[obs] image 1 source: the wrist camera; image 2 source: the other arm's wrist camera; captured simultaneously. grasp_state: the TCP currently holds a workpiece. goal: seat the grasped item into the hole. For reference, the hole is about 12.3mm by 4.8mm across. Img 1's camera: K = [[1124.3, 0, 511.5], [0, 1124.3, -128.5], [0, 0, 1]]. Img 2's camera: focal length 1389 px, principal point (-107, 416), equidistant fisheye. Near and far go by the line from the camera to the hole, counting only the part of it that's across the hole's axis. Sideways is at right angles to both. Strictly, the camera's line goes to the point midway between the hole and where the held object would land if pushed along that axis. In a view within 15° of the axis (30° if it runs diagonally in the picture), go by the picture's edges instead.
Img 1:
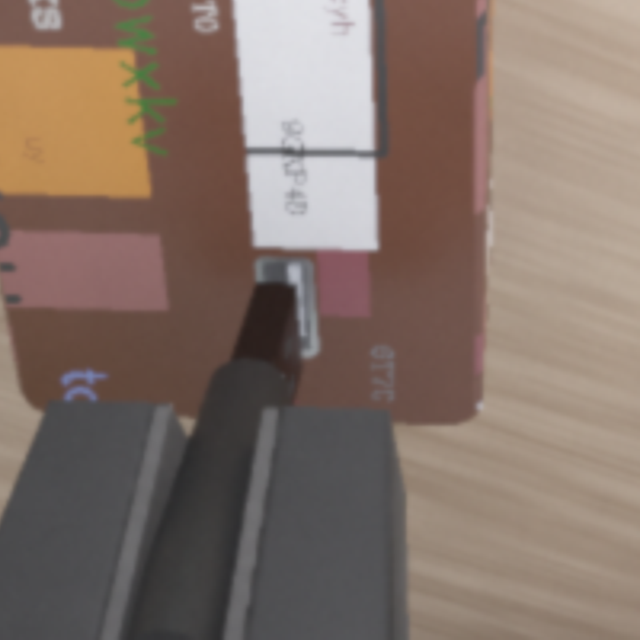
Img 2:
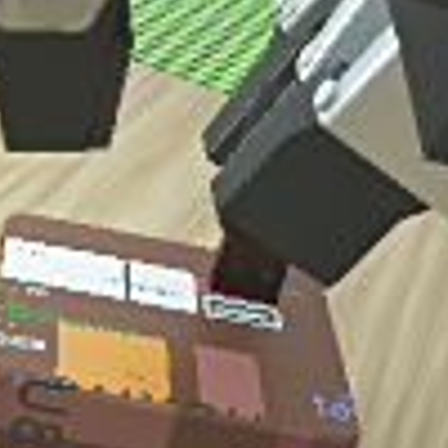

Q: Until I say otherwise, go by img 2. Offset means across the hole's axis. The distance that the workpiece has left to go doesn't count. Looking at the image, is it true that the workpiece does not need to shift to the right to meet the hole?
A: No
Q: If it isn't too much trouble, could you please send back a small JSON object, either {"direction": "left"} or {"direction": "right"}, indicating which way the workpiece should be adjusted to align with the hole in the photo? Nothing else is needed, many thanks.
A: {"direction": "right"}
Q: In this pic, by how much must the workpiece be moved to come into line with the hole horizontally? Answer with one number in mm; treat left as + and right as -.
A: -1 mm
